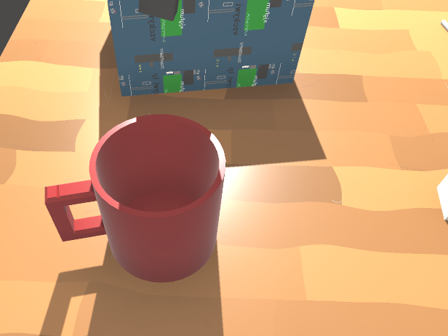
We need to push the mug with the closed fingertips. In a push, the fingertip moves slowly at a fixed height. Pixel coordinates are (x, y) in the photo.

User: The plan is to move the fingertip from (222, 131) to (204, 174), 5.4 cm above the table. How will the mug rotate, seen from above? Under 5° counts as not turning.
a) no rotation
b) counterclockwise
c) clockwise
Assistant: c
